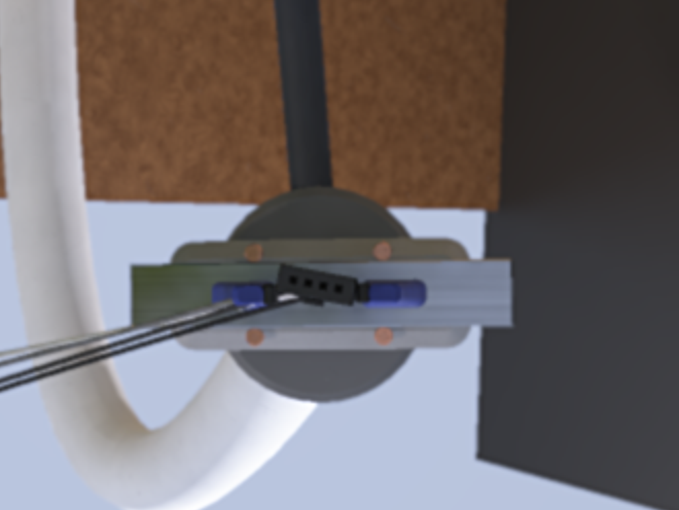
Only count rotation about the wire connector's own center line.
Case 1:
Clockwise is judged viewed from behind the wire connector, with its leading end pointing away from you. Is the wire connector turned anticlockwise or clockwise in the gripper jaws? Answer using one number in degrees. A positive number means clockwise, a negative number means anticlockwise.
-11.5

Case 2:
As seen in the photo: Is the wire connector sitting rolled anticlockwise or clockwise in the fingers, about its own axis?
clockwise
